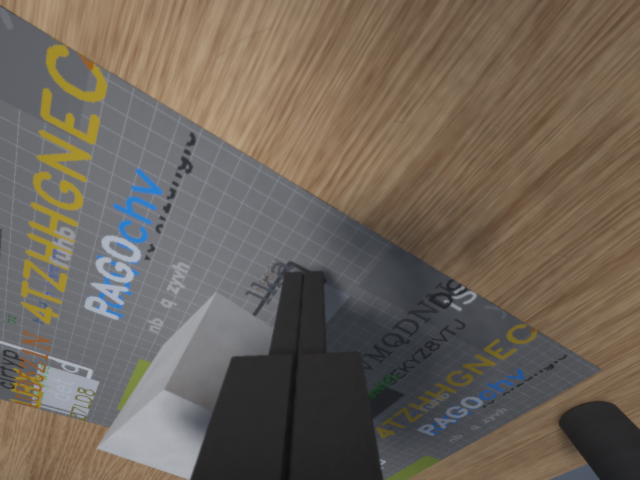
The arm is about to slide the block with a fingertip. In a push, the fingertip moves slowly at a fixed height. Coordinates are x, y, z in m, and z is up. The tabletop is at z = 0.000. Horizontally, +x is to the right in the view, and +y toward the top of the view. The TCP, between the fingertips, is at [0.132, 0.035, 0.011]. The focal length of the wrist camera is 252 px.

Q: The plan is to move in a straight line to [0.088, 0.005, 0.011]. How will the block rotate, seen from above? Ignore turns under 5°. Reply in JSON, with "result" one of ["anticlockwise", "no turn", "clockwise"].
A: {"result": "anticlockwise"}
